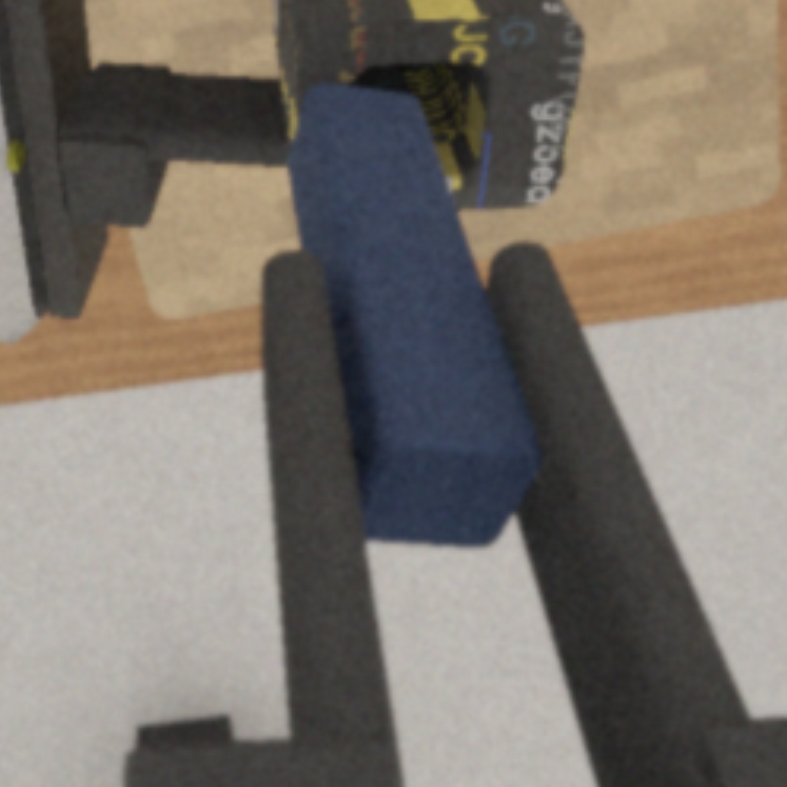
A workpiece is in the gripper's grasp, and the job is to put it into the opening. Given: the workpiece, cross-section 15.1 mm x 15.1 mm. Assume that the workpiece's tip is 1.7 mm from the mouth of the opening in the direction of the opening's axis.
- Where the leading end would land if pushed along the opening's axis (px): (349, 125)
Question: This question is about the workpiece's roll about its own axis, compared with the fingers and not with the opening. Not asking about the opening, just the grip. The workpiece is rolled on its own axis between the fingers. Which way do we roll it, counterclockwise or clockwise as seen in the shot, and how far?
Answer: Counterclockwise, 12°
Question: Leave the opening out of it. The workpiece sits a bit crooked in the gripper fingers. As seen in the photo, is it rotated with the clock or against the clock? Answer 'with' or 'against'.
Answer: with
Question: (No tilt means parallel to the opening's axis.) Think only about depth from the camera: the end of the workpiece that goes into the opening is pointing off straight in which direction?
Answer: Toward the camera
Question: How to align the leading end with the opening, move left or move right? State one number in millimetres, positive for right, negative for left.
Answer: 8.5
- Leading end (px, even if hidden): (351, 132)
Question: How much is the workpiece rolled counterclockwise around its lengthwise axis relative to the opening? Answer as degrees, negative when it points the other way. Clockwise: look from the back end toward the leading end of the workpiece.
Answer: -12
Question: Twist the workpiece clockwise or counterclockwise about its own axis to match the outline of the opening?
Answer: Counterclockwise
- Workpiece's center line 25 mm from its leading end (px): (385, 266)
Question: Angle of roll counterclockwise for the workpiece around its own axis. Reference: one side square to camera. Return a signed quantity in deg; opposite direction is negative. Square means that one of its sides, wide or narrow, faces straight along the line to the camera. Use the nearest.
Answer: -26
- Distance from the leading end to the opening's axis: 8.9 mm
